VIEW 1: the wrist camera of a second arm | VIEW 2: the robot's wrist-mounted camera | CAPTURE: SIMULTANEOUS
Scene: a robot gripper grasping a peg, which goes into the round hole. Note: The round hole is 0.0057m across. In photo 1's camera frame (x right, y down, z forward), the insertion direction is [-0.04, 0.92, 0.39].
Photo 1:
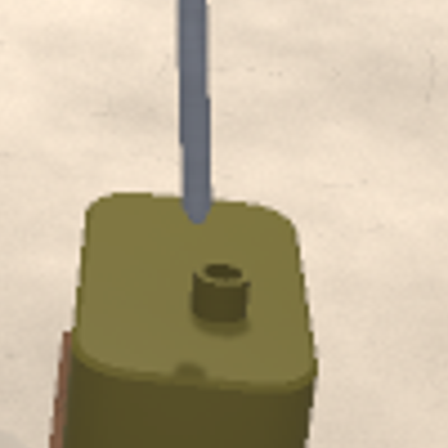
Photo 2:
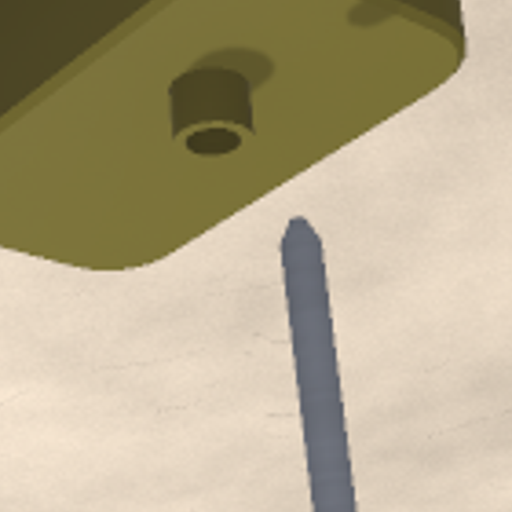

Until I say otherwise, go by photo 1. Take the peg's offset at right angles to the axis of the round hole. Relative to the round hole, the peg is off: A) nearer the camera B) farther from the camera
A
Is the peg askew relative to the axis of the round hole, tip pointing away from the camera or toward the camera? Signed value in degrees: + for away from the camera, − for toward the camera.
-4.7
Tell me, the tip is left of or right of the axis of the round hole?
Left
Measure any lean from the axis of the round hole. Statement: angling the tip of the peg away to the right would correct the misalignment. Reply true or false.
false
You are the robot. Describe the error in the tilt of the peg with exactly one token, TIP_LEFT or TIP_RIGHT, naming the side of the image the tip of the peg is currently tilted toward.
TIP_RIGHT
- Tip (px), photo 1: (197, 222)
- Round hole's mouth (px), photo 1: (222, 272)
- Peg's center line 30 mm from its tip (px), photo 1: (191, 15)
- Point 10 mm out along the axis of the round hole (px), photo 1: (230, 210)
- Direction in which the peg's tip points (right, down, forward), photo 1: [0.07, 0.95, 0.29]
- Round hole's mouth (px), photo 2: (213, 141)
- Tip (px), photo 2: (297, 219)
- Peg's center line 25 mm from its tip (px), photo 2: (329, 465)
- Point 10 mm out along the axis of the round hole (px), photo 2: (220, 229)
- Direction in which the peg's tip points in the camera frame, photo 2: [-0.13, -0.96, 0.24]
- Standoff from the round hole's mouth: 10.3 mm
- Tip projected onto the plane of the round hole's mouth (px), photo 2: (289, 128)
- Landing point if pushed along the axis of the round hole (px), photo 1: (190, 288)
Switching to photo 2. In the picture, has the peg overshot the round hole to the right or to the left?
It has overshot to the right.
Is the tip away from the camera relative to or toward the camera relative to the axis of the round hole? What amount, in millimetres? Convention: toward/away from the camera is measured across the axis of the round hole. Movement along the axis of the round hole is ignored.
Toward, 1.5 mm
